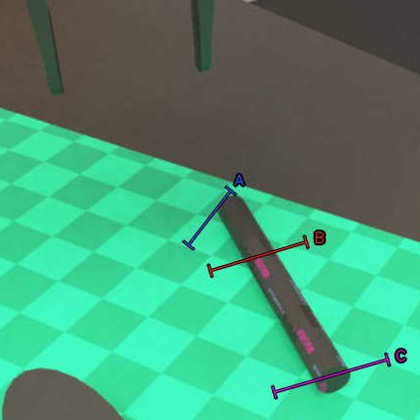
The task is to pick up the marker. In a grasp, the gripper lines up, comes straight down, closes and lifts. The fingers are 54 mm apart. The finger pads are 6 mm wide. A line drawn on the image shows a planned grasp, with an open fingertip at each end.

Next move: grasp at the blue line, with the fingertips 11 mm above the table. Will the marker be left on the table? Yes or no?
Yes
